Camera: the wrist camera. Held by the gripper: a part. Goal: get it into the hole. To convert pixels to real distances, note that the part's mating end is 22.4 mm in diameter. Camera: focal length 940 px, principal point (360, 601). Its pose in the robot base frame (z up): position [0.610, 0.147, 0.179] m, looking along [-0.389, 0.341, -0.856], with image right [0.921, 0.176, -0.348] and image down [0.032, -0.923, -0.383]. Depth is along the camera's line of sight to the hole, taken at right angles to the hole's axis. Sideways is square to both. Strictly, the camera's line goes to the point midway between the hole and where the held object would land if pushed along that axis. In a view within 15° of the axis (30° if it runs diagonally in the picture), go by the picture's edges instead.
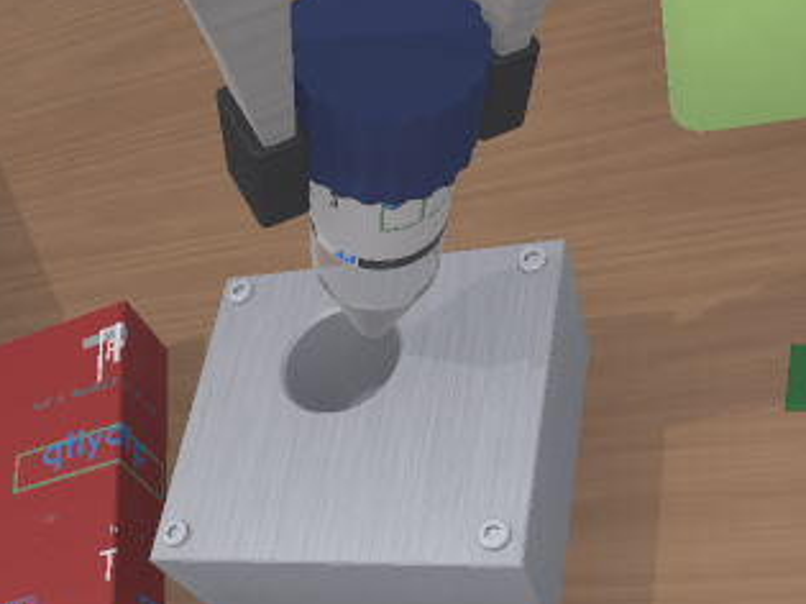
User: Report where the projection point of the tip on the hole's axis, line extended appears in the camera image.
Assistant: (325, 333)

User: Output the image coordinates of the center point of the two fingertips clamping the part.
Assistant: (377, 147)

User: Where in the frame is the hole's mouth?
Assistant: (339, 357)

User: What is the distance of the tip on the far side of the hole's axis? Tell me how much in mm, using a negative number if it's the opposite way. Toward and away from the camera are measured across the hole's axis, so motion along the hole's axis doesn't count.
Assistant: -5

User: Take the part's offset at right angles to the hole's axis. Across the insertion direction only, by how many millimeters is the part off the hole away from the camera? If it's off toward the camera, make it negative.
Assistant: -5 mm

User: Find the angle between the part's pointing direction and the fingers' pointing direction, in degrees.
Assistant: 0.0 degrees

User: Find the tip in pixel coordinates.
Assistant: (372, 326)

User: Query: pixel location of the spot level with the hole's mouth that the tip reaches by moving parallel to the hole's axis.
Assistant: (385, 350)

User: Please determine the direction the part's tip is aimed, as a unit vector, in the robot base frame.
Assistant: [-0.37, 0.02, -0.93]

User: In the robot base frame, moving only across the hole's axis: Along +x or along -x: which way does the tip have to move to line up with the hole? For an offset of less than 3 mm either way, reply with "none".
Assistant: -x

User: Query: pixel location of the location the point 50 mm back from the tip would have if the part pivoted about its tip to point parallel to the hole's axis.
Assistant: (259, 112)

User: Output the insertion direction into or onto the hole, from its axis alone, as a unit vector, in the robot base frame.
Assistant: [0.00, 0.00, -1.00]

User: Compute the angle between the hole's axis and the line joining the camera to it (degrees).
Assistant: 43.6 degrees

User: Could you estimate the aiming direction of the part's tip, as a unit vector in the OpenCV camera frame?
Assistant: [-0.02, 0.32, 0.95]

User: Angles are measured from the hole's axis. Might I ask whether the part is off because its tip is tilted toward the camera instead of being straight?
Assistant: No

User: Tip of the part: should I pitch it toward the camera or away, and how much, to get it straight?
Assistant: Toward, 13.6°

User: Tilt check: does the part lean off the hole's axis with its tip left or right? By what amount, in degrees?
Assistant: Left, 17.3 degrees

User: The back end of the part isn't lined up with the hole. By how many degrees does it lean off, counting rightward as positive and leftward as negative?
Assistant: +17.3°
